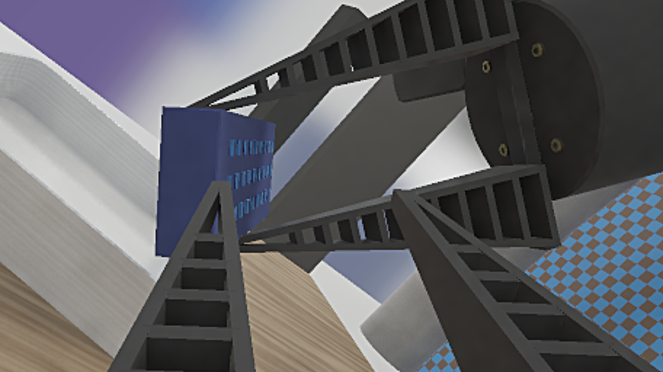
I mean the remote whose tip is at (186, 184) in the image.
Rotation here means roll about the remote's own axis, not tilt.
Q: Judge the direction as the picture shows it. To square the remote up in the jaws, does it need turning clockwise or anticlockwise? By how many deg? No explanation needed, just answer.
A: Anticlockwise, 17.0°
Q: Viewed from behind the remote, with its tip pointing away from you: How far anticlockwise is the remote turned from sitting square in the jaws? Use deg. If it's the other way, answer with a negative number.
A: 17.0
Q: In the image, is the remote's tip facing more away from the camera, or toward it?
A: Toward
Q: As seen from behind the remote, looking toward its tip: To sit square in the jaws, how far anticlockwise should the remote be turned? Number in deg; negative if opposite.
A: -17.0
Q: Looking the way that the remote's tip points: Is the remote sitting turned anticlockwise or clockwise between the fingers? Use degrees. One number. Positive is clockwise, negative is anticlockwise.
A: -17.0
